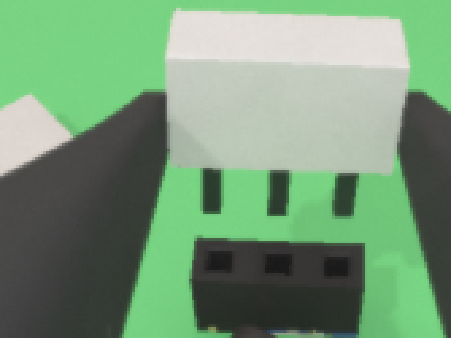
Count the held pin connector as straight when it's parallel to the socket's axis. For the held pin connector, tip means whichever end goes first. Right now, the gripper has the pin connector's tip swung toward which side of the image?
Left
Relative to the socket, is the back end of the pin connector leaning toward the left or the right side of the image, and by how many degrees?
Toward the right side, 3 degrees
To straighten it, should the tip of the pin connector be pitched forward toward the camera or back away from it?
The tip should be pitched back away from the camera.
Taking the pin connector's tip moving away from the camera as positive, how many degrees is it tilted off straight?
-4°
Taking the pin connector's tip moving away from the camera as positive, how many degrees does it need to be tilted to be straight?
4°
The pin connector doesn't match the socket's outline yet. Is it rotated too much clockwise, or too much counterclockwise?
It's rotated too much counterclockwise.
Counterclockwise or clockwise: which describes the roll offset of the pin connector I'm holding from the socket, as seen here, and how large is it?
Counterclockwise, 3°.
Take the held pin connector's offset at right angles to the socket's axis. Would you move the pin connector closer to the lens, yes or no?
No
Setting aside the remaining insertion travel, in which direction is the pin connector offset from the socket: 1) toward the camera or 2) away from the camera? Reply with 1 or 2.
1
